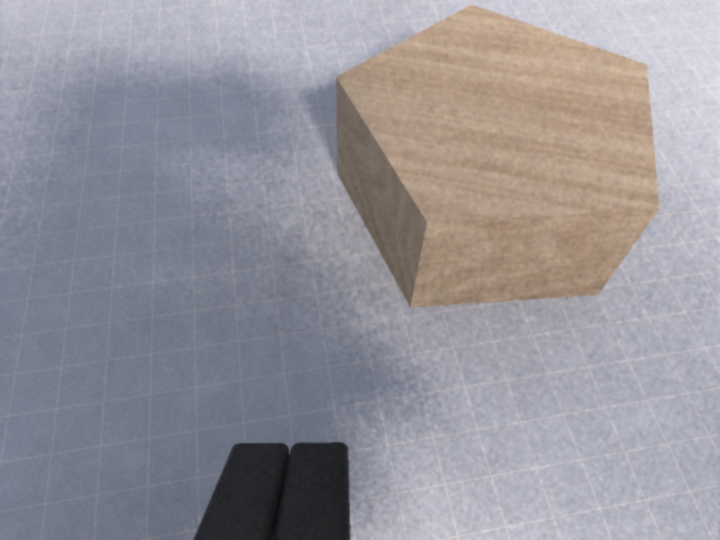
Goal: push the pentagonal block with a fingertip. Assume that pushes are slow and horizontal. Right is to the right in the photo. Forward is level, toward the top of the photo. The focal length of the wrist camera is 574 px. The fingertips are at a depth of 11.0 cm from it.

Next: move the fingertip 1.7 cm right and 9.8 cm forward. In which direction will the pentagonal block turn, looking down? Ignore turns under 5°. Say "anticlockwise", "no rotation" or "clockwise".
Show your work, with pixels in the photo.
The push goes from (290, 475) to (374, 125).
In the photo, it goes mostly up.
The center of mass is at (491, 157). Projected to the push's height, it's at (486, 172).
The push's line passes left of the center of mass.
Pushing up, left of the center of mass, turns it clockwise.
Answer: clockwise

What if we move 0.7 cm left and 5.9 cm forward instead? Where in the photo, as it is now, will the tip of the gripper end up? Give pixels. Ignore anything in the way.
(277, 231)
